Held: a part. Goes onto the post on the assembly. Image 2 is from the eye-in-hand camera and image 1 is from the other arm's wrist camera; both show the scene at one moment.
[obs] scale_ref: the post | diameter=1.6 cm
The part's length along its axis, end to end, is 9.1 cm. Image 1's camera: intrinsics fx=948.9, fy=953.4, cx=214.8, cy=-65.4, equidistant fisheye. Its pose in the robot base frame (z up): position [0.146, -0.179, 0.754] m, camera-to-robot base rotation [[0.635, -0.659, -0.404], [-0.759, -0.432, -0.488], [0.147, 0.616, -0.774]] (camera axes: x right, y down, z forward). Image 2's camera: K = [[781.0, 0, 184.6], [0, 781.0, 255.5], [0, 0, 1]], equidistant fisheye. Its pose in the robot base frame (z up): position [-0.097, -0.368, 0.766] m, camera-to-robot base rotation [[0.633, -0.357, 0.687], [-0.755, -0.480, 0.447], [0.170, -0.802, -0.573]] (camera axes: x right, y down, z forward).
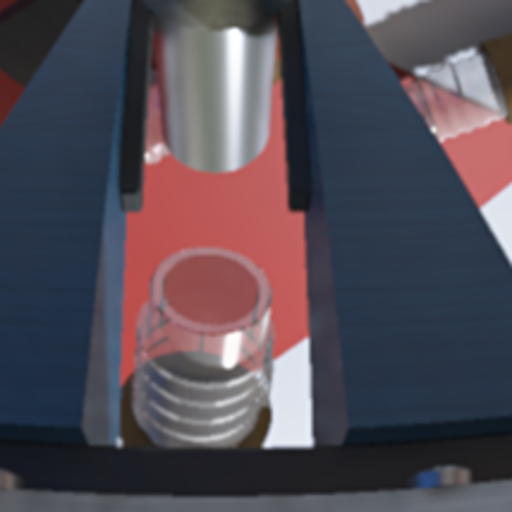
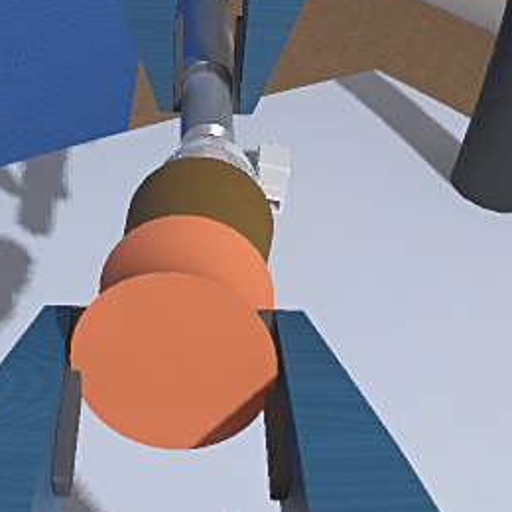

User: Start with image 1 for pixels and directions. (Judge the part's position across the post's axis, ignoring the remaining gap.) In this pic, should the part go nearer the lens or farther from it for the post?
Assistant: Farther
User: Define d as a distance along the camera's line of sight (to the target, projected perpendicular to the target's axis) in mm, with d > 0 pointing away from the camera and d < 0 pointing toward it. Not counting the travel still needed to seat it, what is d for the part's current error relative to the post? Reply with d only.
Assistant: -12.0
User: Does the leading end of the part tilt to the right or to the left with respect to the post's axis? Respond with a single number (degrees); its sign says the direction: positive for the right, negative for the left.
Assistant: 5.3
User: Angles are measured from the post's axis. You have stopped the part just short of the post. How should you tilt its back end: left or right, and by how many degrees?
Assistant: Right, 5.3°
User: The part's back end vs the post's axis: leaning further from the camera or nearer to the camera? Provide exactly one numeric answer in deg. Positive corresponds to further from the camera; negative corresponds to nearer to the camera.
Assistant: -18.2
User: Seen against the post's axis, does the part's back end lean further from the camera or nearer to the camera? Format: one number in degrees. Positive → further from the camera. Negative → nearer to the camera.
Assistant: -18.2
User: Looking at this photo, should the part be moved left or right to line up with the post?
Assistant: It should be moved right.
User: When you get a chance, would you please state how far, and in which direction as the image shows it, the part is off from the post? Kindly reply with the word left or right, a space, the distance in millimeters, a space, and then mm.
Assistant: left 0.7 mm
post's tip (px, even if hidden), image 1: (215, 134)
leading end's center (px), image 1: (211, 288)
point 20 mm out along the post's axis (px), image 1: (215, 200)
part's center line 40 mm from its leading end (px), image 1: (193, 421)
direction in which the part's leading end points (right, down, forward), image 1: [0.09, -0.89, -0.44]
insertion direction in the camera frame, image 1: [0.00, -0.72, -0.70]
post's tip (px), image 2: (208, 151)
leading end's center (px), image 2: (209, 176)
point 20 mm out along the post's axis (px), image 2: (209, 192)
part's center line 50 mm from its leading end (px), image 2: (194, 255)
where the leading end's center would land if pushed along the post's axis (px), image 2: (207, 115)
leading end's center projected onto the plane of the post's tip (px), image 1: (210, 203)
